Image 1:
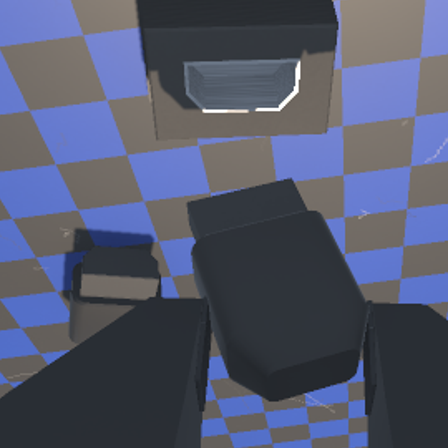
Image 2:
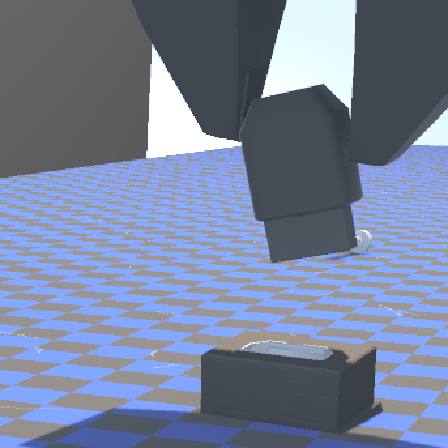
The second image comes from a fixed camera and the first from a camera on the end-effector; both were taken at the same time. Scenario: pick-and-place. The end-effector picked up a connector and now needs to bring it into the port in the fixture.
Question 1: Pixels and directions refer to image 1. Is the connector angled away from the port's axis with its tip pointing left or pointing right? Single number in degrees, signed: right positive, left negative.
-13.0
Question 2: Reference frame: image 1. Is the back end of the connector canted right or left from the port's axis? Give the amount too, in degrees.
Right, 13.0°
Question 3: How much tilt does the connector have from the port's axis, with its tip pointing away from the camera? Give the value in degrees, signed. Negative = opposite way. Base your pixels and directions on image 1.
-1.5
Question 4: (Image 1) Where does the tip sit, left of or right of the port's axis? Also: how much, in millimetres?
Left, 2.6 mm
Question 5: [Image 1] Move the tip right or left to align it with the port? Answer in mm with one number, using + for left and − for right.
-2.6
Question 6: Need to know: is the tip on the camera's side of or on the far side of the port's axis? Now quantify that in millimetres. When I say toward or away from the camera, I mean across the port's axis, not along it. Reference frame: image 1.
Far side, 9.1 mm
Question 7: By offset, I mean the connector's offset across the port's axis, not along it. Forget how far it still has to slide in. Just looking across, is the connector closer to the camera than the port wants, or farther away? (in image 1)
farther away
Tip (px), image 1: [240, 208]
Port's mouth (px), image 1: [242, 86]
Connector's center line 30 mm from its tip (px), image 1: [302, 351]
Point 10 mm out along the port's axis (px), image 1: [247, 125]
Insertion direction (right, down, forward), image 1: [-0.10, -0.81, 0.57]
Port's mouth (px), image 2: [289, 349]
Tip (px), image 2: [317, 253]
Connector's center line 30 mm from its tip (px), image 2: [291, 112]
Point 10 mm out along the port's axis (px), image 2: [290, 303]
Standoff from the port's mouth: 19.1 mm
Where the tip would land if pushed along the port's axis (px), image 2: [313, 340]
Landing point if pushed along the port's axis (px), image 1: [232, 131]
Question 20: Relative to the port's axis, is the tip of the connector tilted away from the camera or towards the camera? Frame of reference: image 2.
Towards
